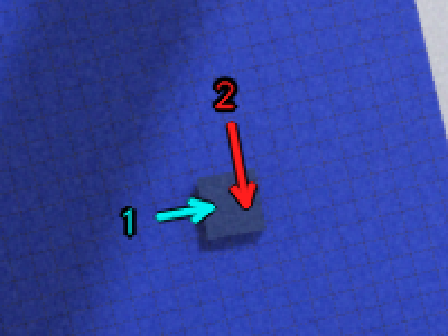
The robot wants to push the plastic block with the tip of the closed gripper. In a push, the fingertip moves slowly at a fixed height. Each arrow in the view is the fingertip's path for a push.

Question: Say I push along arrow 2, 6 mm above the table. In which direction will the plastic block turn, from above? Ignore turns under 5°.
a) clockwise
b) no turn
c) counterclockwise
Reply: a
